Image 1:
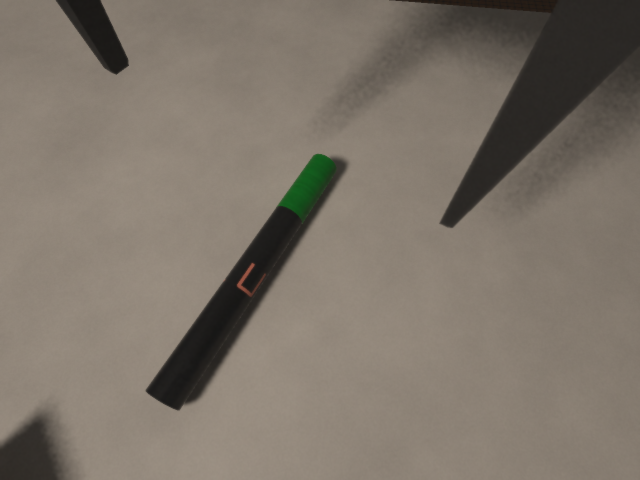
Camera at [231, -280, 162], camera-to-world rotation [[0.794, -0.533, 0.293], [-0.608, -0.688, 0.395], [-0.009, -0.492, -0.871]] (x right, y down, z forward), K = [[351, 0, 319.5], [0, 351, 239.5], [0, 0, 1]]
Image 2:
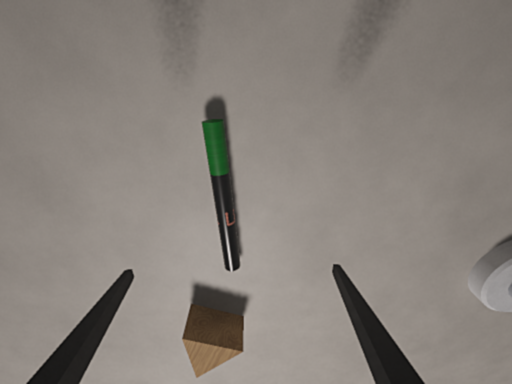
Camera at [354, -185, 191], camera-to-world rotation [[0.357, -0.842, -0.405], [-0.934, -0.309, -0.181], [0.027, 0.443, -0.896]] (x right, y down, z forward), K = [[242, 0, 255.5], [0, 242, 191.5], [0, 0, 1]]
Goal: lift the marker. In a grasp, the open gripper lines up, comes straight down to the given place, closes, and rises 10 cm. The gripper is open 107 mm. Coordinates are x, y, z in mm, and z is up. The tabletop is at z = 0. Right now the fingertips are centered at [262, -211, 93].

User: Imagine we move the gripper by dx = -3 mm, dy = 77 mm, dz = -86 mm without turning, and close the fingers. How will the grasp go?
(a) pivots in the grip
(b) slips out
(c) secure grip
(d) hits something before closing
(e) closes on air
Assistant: d
